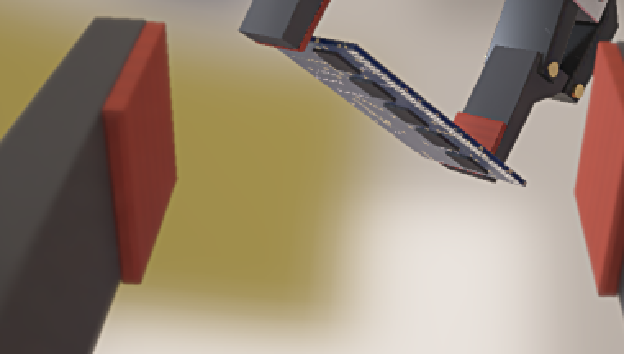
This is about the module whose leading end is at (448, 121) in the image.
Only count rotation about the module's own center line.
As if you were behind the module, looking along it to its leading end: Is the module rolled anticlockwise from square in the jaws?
yes
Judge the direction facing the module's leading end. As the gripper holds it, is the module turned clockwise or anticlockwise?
clockwise
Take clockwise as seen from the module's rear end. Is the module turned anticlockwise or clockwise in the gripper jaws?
anticlockwise
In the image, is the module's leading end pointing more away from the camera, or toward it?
toward
